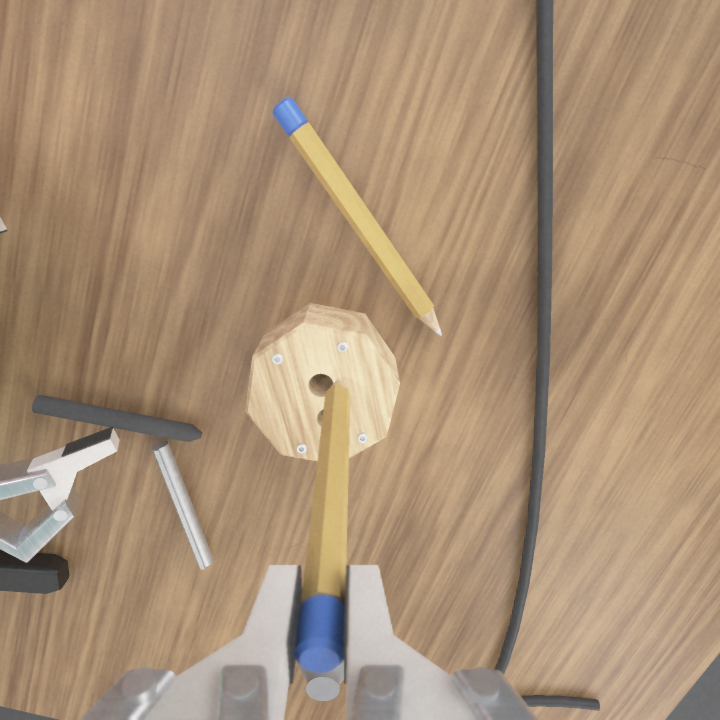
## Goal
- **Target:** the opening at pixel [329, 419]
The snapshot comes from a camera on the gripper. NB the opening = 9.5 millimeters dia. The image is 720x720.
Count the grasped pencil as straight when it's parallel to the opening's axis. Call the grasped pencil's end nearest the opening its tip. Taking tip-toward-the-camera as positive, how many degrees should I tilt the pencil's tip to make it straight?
-5 degrees

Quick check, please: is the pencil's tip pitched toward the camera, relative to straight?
Yes

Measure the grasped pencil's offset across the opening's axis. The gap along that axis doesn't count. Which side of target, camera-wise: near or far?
Near.

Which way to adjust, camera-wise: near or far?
Far.

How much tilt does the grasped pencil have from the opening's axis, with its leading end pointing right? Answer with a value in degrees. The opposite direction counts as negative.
-1
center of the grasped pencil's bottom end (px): [339, 378]
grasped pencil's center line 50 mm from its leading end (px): [333, 463]
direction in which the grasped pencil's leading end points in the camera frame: [0.00, -0.42, 0.91]
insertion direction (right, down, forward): [0.00, -0.35, 0.94]
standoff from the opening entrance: 5.6 mm
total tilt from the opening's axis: 5 deg
